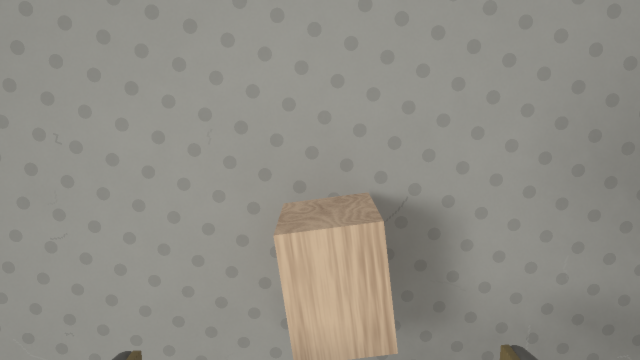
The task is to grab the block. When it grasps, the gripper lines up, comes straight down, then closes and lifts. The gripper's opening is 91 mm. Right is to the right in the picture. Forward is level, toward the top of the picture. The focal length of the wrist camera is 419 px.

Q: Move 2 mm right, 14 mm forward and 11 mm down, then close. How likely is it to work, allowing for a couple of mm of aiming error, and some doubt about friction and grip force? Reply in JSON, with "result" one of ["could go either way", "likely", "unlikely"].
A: {"result": "could go either way"}

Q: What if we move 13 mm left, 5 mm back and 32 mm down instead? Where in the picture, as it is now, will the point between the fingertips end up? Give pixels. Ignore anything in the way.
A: [280, 310]

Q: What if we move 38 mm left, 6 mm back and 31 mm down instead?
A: [205, 314]

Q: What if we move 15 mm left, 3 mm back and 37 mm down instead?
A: [276, 298]
